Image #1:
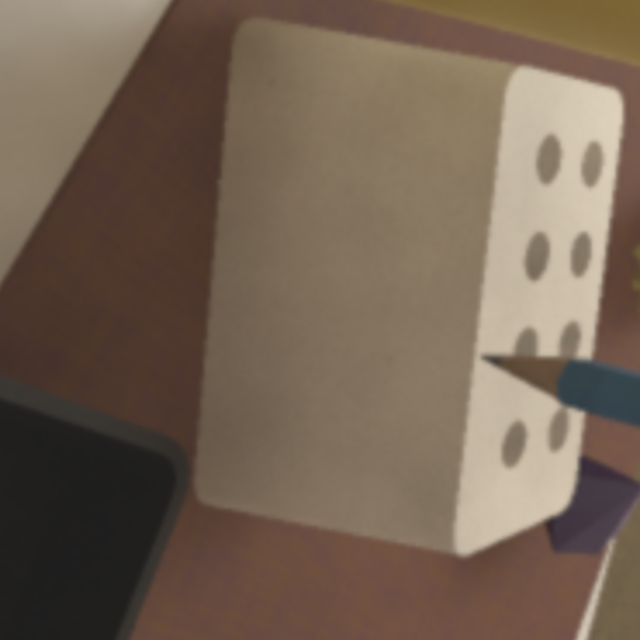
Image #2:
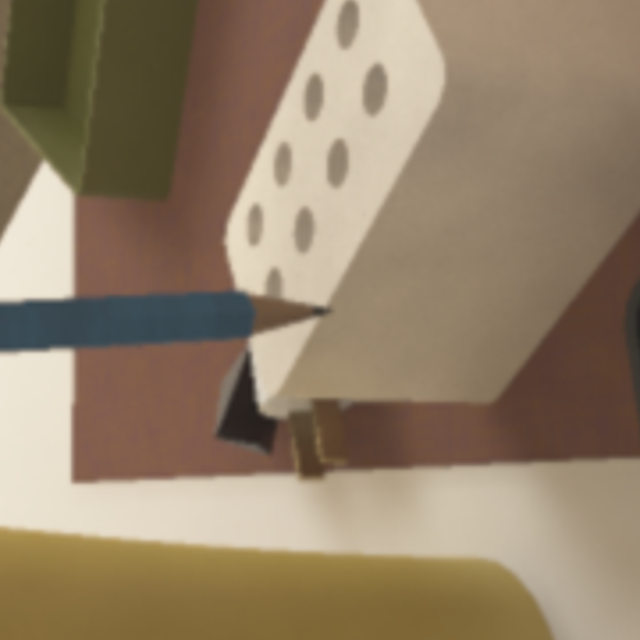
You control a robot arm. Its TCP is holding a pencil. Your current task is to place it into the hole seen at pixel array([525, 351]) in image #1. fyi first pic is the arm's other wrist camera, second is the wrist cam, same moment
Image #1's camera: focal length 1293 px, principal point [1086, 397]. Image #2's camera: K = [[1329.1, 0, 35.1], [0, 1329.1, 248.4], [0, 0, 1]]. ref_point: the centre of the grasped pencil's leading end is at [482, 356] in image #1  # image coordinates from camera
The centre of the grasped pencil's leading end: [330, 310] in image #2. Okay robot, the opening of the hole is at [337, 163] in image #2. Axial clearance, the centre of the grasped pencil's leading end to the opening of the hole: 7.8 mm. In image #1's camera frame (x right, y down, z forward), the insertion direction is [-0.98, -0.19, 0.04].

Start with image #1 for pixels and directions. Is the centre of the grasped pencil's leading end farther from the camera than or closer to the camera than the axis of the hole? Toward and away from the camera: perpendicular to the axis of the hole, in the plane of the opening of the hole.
closer

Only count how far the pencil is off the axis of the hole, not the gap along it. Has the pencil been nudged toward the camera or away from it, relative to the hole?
Toward it

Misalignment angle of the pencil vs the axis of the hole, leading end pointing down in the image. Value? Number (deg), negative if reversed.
-4.1

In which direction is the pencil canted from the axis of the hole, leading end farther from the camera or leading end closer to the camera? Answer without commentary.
farther

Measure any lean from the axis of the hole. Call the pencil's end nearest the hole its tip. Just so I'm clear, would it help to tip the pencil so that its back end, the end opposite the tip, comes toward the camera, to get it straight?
No
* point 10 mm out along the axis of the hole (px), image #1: [582, 362]
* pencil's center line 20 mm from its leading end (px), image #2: [213, 316]
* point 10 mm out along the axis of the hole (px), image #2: [281, 159]
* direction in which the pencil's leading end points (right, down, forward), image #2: [0.94, -0.03, 0.34]
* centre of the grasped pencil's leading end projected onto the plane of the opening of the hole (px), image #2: [377, 312]
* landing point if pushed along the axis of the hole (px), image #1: [431, 346]

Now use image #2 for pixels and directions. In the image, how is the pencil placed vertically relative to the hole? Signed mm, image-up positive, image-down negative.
-23.4 mm

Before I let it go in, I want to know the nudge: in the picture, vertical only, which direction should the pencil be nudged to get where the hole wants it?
Up
